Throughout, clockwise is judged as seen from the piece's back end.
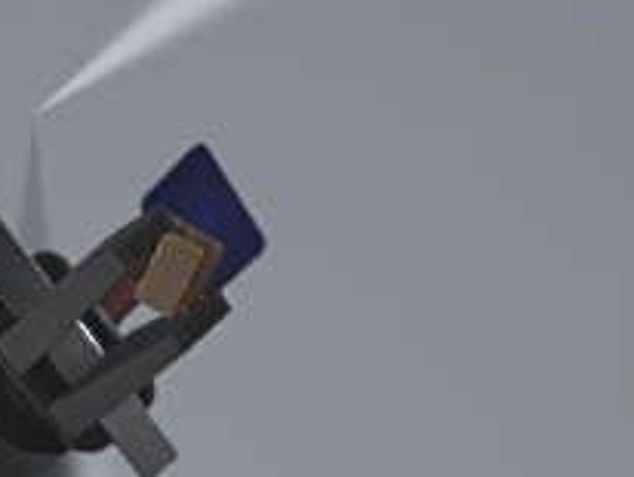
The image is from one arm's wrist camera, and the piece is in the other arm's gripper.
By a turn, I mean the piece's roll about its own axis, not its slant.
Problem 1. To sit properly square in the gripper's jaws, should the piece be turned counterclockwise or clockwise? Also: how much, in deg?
counterclockwise, 24.0 degrees
